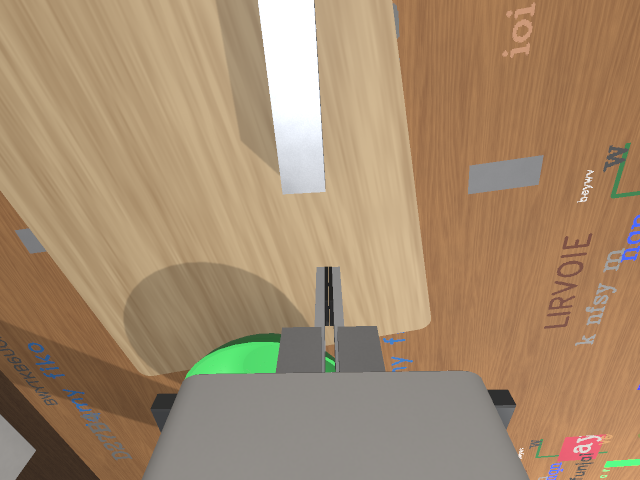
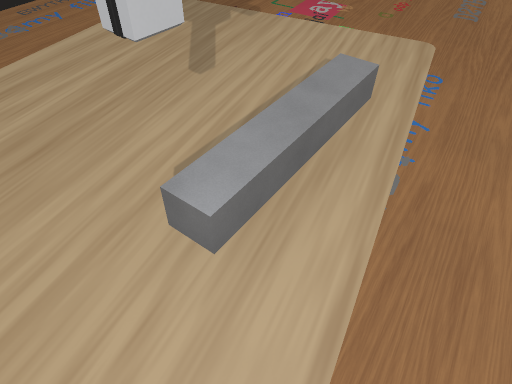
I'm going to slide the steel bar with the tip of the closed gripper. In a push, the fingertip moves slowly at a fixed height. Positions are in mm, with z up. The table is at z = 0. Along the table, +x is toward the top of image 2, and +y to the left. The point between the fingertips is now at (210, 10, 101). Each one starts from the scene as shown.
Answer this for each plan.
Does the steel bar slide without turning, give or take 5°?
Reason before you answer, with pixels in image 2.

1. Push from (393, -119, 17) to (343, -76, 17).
Center of mass: (291, 131)
Path: (394, 52) to (348, 84)
The line of the push goes through the center of mass.
That leaves almost no lever to turn it.
Answer: Yes

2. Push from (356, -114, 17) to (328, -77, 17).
Center of mass: (291, 131)
Path: (401, 76) to (354, 96)
Looking along the push, its line passes 1 mm right of the center of mass.
That leaves almost no lever to turn it.
Answer: Yes

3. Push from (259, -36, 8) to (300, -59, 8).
Center of mass: (291, 131)
Path: (295, 183) to (330, 134)
Looking along the push, its line passes 19 mm right of the center of mass.
The fingertip meets that side 83° from head-on, so it slides along it, and the force ends up near the center of mass.
Answer: Yes
